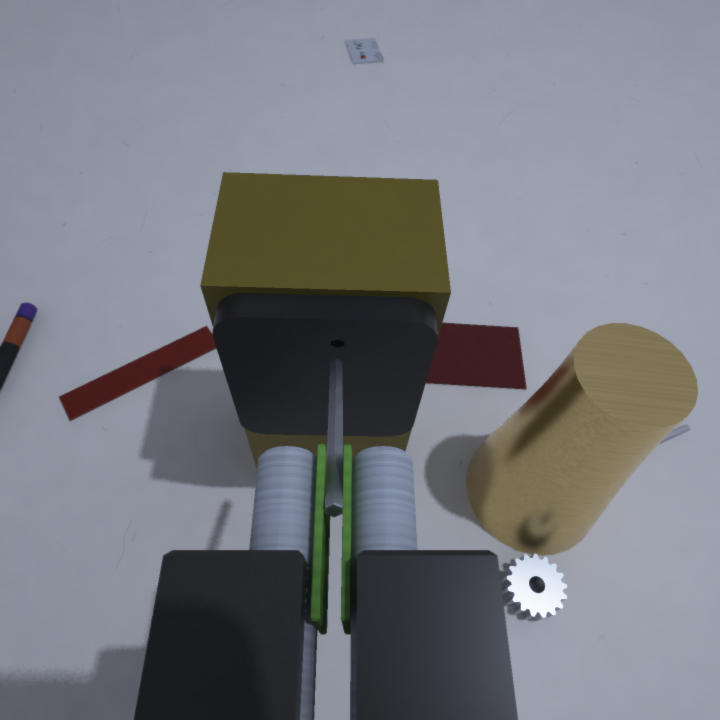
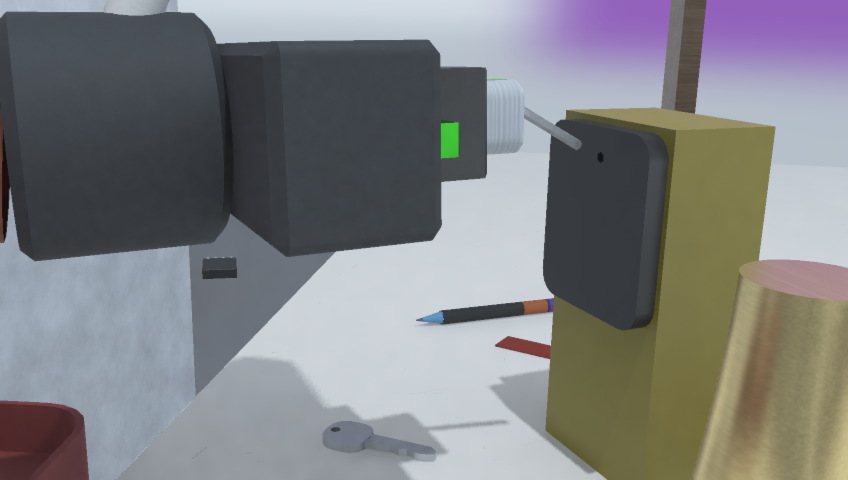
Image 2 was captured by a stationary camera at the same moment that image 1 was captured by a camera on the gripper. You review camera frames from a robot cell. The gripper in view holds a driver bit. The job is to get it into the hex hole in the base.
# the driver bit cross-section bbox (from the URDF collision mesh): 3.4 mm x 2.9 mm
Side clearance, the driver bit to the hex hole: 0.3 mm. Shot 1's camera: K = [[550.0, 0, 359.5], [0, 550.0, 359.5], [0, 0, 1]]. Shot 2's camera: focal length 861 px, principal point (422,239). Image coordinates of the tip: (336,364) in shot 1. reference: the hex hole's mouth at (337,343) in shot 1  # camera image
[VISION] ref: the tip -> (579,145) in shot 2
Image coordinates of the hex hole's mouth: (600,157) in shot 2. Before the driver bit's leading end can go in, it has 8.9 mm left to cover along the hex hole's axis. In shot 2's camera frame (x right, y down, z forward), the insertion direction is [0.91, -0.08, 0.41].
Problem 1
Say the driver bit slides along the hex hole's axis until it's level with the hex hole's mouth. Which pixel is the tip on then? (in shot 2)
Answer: (601,144)

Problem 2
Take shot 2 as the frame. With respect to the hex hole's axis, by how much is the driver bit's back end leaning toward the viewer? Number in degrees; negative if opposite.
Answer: 6

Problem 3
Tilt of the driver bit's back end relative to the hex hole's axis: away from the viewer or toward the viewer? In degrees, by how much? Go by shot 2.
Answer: toward, 6°

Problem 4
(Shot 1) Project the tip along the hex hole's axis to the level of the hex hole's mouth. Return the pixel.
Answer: (337,333)

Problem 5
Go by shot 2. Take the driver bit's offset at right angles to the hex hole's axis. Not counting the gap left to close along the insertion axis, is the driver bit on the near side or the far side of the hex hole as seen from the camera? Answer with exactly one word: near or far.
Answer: near

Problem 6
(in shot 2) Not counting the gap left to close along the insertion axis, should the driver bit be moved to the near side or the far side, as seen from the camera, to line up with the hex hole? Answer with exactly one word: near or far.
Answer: far

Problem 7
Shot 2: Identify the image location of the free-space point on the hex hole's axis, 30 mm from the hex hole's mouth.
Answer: (523,161)

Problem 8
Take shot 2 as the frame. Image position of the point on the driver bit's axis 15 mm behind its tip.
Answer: (546,125)

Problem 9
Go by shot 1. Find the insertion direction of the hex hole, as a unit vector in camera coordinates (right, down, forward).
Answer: [0.00, -0.84, 0.54]

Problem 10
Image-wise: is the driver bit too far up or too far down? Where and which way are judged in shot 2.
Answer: Too far up

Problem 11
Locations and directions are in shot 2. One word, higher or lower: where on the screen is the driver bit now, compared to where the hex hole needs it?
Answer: higher

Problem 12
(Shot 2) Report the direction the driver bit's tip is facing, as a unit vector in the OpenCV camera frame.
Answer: [0.79, 0.38, 0.48]

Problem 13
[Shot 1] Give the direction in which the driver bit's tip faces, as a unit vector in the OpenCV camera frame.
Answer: [-0.03, -0.50, 0.87]

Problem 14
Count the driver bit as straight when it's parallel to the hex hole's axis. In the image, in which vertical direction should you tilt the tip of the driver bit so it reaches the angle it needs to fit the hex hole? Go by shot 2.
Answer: Up

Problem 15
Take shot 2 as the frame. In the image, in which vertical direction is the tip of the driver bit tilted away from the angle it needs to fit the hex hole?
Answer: Down

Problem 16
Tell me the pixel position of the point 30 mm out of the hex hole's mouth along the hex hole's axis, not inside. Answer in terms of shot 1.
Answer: (334,453)
